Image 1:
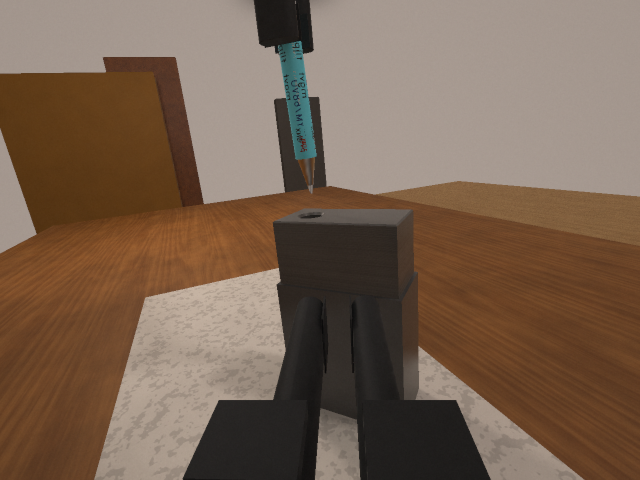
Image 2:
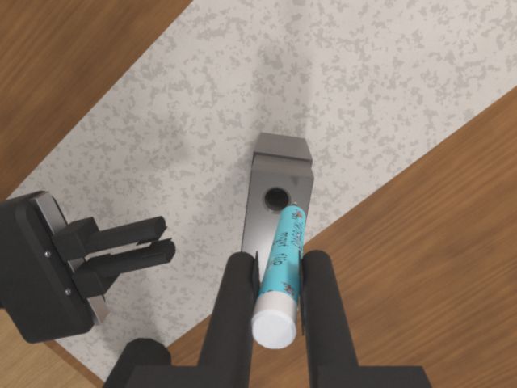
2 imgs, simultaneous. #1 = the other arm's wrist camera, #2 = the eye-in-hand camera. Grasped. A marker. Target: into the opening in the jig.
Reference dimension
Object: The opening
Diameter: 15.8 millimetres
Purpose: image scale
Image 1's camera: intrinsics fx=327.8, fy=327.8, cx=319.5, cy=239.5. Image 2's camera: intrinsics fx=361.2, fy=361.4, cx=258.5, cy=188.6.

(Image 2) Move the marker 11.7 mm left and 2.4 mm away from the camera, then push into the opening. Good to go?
No. Tilt the marker's rear end 5° right, pivoting on its leading end. Then make that move, and slide it straight in.
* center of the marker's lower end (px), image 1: (311, 193)
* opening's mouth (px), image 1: (311, 215)
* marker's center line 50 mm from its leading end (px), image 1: (300, 116)
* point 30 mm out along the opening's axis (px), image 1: (306, 169)
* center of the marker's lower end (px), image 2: (295, 203)
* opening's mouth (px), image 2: (276, 200)
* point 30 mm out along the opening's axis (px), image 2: (275, 218)
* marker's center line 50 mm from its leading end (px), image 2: (289, 237)
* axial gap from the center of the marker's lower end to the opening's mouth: 12.7 mm
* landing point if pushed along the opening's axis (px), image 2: (294, 196)
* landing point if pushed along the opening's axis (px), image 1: (313, 211)
